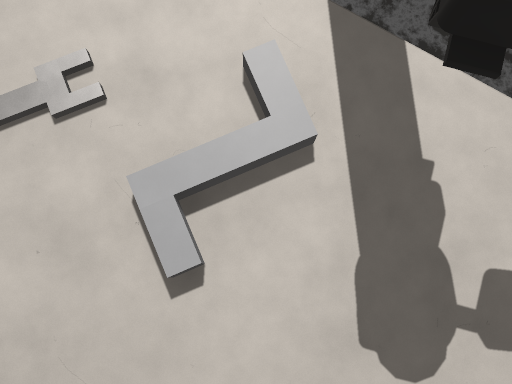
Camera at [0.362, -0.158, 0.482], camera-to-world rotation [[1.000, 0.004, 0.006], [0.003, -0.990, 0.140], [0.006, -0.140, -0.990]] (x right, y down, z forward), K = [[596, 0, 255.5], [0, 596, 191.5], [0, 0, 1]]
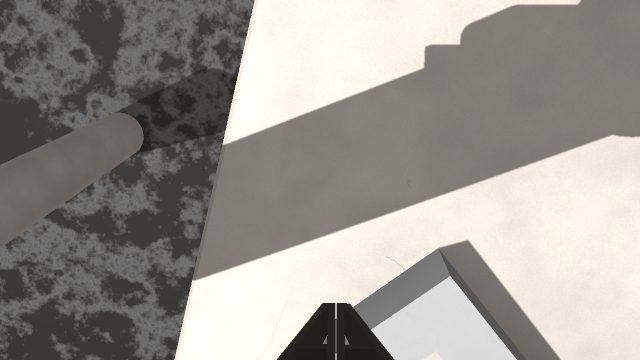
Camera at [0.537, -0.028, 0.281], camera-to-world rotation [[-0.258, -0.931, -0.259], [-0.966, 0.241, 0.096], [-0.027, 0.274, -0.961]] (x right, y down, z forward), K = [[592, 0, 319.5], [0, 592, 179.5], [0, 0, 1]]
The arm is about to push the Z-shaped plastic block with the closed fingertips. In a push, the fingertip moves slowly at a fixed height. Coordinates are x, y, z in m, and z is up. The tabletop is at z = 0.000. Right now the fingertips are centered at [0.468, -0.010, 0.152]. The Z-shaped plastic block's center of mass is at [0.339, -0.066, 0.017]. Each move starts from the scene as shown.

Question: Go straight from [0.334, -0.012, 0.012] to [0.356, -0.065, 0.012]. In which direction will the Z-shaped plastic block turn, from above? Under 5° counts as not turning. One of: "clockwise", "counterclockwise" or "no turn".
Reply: clockwise

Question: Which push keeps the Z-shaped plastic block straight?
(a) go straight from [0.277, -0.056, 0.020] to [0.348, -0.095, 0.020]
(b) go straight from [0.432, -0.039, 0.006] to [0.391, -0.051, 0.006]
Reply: (b)

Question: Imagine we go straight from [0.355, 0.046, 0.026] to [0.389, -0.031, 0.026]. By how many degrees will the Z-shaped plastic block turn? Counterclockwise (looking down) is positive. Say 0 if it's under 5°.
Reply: -23

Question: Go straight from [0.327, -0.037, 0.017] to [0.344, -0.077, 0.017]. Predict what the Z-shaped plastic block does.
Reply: It slides along with almost no turn.

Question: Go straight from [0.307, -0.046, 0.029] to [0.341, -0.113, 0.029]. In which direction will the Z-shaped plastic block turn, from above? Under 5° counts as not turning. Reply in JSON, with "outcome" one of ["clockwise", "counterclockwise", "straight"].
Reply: {"outcome": "counterclockwise"}

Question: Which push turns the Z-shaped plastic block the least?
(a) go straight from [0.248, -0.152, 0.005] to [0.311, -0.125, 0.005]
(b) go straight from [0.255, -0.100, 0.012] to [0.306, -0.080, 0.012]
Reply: (b)

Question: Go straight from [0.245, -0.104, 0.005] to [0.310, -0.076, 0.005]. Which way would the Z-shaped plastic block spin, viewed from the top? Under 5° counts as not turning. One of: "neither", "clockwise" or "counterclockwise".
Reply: neither

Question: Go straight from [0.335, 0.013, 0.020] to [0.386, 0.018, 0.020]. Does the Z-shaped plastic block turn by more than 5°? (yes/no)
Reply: yes

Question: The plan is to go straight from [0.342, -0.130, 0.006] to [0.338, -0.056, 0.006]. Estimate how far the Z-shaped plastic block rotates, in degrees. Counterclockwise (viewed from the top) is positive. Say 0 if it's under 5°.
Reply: 0
